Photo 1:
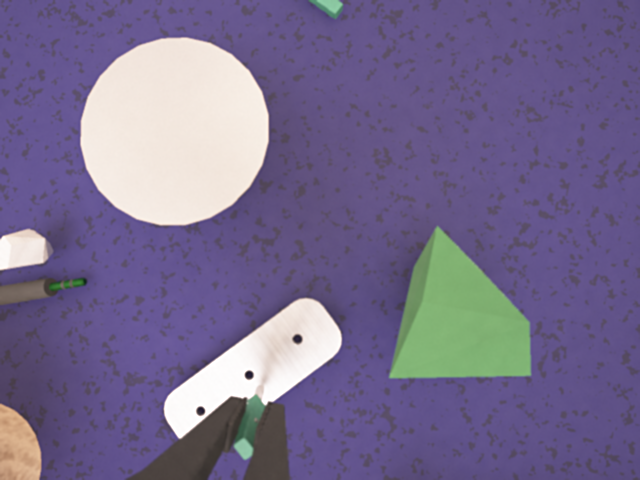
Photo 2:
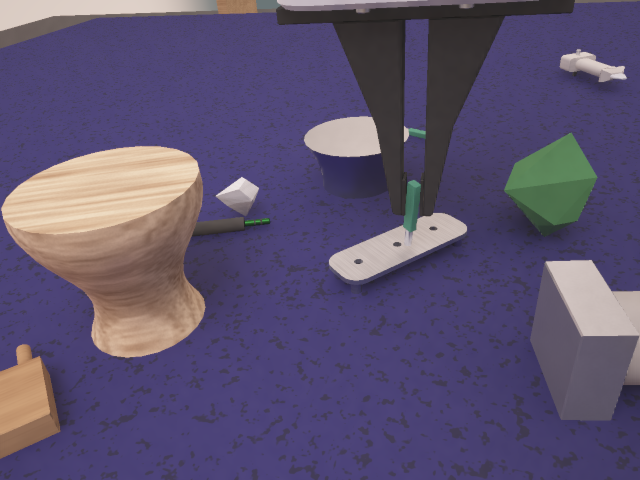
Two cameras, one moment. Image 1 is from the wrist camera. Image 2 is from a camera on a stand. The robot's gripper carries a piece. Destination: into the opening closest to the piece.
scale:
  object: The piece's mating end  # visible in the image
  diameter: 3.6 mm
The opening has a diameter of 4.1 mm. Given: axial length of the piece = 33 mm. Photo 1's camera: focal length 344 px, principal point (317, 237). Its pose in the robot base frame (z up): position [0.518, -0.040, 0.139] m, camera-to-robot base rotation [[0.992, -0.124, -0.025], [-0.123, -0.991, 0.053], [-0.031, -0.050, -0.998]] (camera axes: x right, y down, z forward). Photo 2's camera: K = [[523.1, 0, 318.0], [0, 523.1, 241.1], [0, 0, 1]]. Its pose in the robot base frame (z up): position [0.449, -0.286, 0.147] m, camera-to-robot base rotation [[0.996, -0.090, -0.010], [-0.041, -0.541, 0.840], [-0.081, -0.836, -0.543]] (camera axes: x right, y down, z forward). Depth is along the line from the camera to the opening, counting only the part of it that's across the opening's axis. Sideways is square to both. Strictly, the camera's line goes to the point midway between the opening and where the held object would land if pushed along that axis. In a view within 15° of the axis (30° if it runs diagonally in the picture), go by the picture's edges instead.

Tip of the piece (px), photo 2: (407, 243)
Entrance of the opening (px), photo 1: (249, 375)
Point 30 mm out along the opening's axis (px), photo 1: (225, 411)
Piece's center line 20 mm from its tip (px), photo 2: (411, 208)
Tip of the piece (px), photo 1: (260, 389)
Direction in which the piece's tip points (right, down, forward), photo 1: [-0.04, -0.05, 1.00]
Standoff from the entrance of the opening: 2.8 mm
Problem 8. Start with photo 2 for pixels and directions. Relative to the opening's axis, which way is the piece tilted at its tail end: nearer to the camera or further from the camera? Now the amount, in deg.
5 degrees nearer
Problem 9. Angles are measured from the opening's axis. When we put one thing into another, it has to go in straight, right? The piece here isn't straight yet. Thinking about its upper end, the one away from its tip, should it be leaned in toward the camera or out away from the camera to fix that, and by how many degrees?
Out away from the camera, 5 degrees.
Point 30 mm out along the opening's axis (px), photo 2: (397, 187)
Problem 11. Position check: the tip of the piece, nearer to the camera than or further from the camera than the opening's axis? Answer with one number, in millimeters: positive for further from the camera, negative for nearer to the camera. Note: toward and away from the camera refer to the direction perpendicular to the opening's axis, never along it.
-3.8
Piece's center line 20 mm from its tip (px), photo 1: (251, 421)
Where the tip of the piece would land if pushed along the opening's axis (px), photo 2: (407, 248)
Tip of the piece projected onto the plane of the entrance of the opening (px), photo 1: (261, 386)
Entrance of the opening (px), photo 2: (397, 244)
